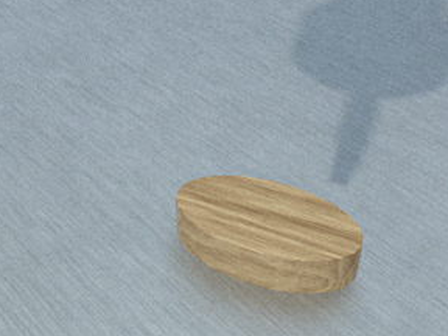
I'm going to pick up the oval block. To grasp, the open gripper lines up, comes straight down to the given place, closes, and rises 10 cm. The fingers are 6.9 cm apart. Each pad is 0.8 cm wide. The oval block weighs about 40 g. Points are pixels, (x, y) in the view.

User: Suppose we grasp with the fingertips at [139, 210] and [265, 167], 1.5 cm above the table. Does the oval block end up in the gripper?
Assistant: No.
